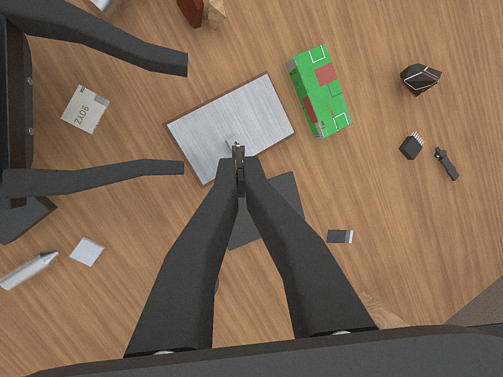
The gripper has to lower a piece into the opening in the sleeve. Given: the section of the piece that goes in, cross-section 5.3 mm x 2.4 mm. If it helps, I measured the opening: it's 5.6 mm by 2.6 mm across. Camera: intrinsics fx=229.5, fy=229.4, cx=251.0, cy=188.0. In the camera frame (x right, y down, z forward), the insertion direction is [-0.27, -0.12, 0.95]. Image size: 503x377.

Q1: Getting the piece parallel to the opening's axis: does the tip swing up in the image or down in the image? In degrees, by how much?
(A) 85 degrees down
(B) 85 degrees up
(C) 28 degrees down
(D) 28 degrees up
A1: C

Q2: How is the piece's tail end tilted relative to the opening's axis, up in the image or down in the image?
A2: down

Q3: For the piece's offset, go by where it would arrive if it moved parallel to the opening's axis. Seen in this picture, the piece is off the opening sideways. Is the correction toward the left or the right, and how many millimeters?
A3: Toward the right, 5 mm

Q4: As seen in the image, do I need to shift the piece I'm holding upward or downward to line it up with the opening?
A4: upward

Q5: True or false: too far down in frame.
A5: True

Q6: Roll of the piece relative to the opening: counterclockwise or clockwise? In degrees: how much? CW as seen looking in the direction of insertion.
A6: Unclear from this view: somewhere between 52 degrees clockwise and 13 degrees clockwise. A closer look or another angle would help.

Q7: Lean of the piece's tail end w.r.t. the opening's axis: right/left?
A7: left

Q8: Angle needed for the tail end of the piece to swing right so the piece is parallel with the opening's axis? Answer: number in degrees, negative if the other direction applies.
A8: 9
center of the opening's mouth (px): [236, 144]
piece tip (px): [237, 146]
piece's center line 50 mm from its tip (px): [240, 182]
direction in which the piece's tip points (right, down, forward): [-0.08, -0.57, 0.82]
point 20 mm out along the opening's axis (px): [241, 143]

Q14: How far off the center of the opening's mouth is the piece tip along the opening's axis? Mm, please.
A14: Hard to tell from nearly end-on: about 19 to 40 mm. A look from the side would help.
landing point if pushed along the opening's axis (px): [230, 148]
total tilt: 29 degrees
